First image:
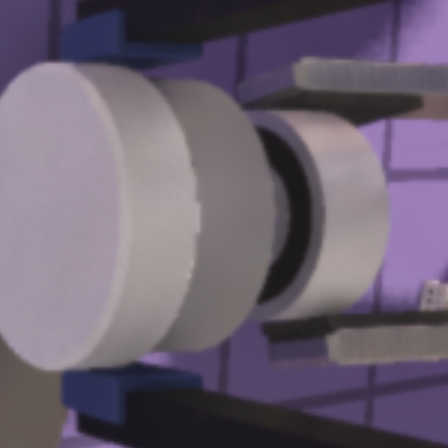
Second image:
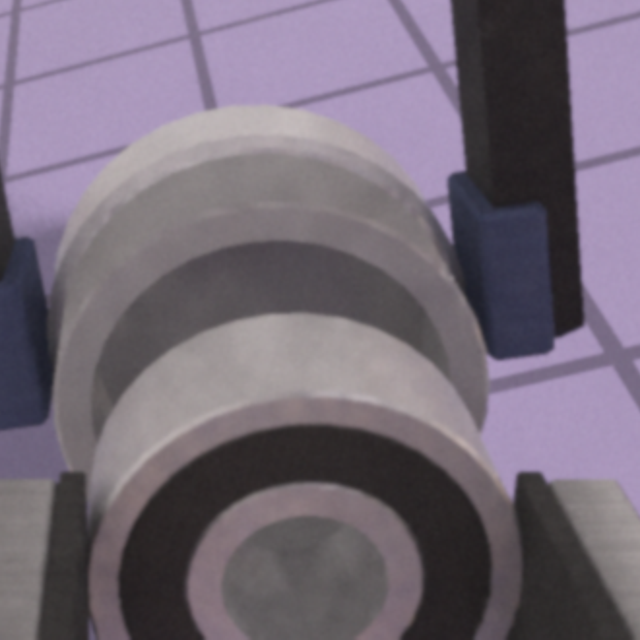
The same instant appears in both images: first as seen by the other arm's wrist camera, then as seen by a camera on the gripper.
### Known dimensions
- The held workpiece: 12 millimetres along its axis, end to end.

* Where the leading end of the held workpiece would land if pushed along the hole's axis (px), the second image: (271, 410)
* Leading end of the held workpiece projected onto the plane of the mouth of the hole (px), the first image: (182, 215)
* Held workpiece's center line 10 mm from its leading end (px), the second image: (302, 571)
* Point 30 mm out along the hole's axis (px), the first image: (348, 214)
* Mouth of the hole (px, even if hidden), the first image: (183, 215)
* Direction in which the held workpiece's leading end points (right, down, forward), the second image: [0.00, -0.34, 0.94]
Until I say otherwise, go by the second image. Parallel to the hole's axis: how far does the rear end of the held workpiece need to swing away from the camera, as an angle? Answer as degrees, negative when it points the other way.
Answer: 0
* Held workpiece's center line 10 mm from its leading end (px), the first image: (303, 214)
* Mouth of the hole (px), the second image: (271, 406)
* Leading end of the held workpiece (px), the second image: (286, 489)
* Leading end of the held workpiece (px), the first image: (248, 215)
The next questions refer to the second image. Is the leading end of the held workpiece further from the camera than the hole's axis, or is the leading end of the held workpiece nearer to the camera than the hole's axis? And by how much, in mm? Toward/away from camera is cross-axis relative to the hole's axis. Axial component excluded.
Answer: 0.4 mm further
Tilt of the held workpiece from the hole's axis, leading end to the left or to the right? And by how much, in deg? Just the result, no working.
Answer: 0°
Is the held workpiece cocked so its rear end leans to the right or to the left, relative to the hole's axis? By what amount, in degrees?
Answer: 0°
